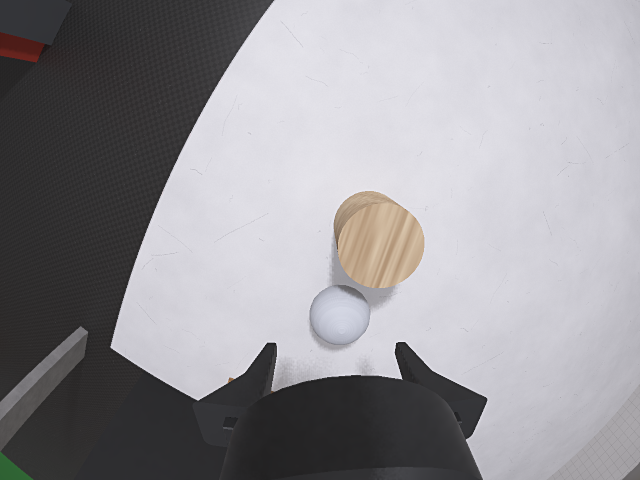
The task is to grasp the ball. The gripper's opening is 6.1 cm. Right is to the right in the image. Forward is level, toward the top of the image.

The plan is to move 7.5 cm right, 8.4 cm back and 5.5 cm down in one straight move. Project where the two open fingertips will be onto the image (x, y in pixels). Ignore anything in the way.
[385, 390] and [454, 384]

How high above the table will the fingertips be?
3.8 cm

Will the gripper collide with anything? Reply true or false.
false

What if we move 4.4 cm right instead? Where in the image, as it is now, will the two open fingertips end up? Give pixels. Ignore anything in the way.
[363, 348] and [471, 341]

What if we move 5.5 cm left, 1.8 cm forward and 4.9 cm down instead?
[202, 277] and [294, 280]

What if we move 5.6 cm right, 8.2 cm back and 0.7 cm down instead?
[370, 435] and [453, 426]

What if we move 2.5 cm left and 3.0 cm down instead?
[241, 317] and [342, 320]
